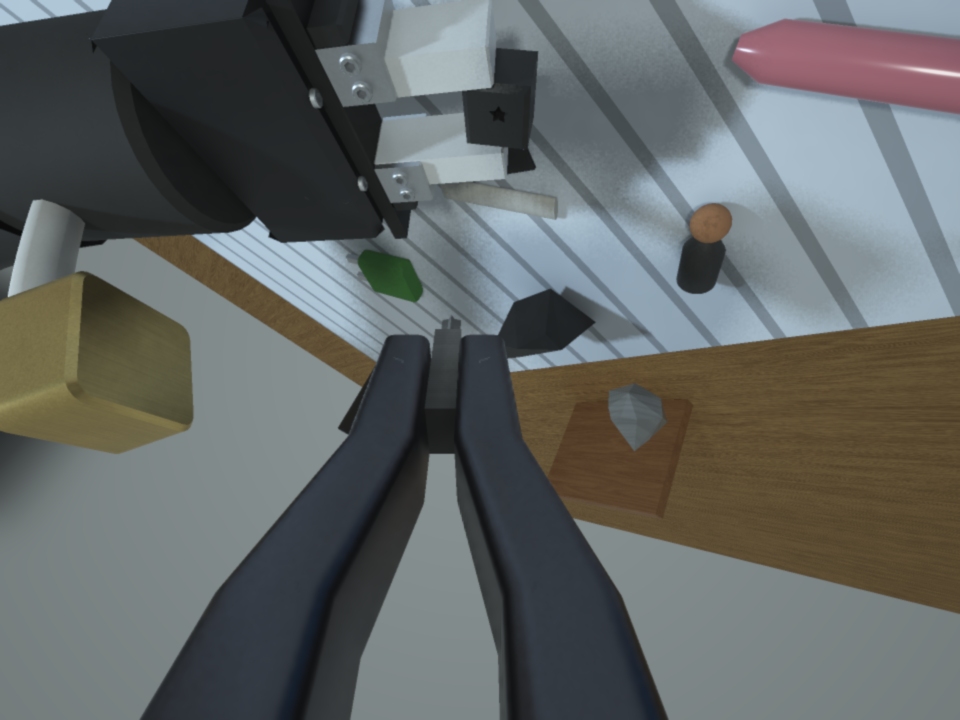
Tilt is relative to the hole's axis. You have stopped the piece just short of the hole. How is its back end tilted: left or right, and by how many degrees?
Right, 5°

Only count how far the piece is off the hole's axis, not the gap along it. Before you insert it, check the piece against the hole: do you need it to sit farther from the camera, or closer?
Closer

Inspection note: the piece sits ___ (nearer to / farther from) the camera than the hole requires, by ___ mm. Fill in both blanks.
Farther from, 5.0 mm

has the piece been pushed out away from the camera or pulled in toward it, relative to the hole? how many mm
pushed out away from the camera, 5.0 mm

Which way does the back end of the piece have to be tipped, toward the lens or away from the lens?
Away from the lens

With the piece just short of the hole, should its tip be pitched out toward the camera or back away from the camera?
Out toward the camera
